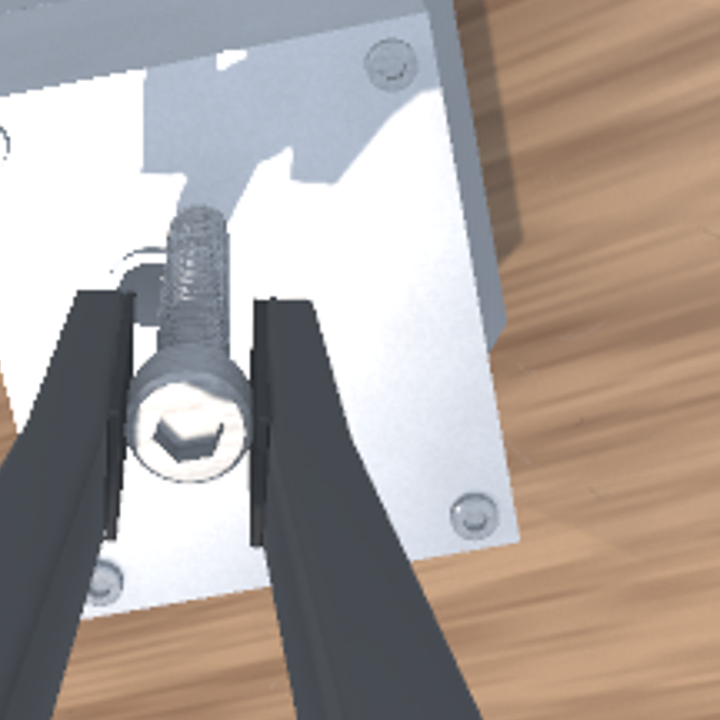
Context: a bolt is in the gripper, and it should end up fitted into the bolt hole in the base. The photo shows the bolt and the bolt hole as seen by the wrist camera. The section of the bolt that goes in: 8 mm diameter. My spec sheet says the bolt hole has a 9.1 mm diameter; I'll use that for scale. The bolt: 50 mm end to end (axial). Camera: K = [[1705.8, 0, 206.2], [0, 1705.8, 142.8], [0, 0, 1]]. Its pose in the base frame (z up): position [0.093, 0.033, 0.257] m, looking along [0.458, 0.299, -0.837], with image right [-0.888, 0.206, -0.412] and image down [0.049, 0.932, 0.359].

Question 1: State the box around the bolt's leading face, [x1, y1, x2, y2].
[167, 204, 229, 260]
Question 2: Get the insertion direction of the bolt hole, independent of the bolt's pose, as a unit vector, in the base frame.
[0.41, 0.00, -0.91]
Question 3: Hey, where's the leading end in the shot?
(198, 232)
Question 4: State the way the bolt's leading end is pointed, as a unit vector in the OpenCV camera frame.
[0.01, -0.33, 0.94]
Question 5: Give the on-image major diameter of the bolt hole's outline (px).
71 px
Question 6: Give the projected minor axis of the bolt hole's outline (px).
65 px
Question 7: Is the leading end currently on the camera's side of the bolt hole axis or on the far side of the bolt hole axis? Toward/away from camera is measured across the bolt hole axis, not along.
Camera's side
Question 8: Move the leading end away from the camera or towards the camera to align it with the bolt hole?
Away
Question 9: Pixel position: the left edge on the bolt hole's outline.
(115, 292)
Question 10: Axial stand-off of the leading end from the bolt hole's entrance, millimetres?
2.9 mm
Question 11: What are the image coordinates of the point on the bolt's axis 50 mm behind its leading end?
(188, 430)
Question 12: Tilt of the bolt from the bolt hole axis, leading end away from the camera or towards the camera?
Towards
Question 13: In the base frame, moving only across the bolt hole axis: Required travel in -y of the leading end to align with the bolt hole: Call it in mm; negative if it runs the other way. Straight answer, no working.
-8.2
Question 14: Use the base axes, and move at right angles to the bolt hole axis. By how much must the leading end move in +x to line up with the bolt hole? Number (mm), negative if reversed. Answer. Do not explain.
7.2
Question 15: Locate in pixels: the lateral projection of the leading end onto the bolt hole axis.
(150, 304)
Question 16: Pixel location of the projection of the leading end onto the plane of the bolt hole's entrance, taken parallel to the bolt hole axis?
(198, 224)
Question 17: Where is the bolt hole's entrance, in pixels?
(151, 295)
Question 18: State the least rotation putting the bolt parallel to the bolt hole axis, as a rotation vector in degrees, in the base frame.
[1, 0, 1]
